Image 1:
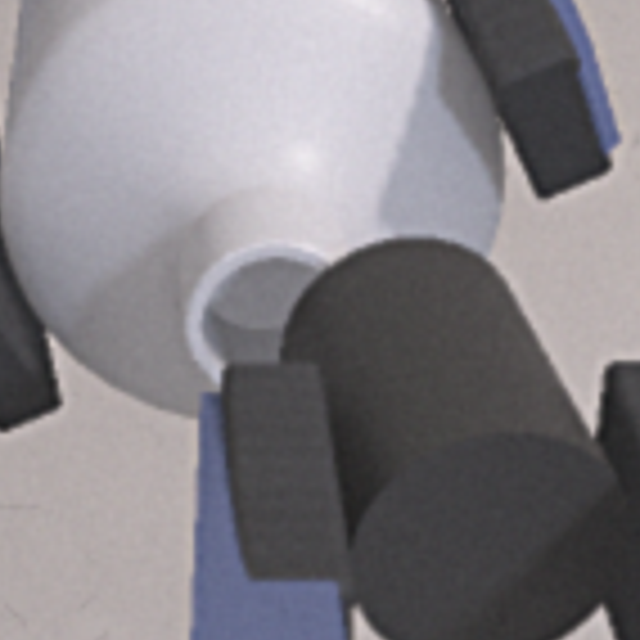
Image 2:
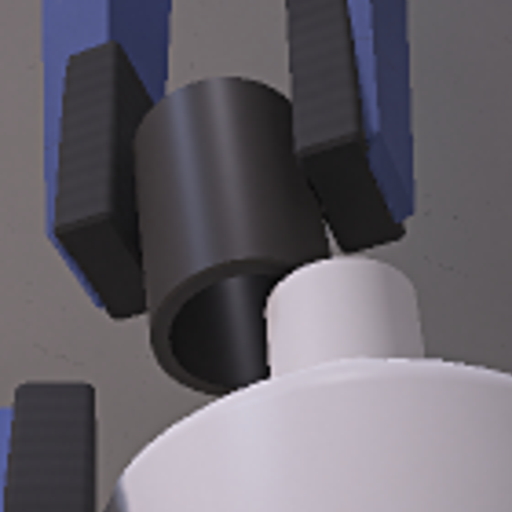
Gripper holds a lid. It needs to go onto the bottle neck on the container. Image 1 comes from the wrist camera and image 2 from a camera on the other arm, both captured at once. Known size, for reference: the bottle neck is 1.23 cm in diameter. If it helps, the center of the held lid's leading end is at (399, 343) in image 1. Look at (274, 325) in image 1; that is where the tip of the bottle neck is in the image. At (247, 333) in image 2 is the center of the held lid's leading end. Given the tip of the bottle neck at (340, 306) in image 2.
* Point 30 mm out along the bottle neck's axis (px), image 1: (316, 556)
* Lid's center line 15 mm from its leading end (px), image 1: (450, 461)
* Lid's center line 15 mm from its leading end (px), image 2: (229, 218)
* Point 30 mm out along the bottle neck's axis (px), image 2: (312, 64)
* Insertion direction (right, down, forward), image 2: [-0.01, 0.81, -0.58]
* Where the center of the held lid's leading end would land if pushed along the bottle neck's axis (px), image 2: (248, 342)
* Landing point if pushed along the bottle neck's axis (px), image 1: (397, 337)
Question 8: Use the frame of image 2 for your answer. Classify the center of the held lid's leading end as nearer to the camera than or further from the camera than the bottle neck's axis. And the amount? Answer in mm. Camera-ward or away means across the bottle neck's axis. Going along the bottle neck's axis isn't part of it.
3 mm further
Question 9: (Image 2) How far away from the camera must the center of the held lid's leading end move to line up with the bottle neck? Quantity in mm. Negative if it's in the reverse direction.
-3
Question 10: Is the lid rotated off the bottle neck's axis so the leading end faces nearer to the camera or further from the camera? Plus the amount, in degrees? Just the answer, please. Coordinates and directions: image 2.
5 degrees nearer
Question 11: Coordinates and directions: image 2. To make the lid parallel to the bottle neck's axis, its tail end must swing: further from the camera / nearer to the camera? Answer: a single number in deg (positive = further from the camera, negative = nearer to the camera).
-5
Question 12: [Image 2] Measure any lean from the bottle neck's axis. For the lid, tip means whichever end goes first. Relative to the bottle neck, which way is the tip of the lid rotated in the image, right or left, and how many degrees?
Right, 4 degrees
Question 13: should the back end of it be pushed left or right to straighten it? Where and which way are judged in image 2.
right
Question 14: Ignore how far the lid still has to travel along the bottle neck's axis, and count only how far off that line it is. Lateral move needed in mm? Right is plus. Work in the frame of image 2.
8 mm
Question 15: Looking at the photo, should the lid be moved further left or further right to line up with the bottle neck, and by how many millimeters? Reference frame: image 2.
Further right, 8 mm
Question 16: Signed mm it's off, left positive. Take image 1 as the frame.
-8 mm
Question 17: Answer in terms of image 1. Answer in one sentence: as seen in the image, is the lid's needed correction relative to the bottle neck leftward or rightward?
Its needed correction is leftward.
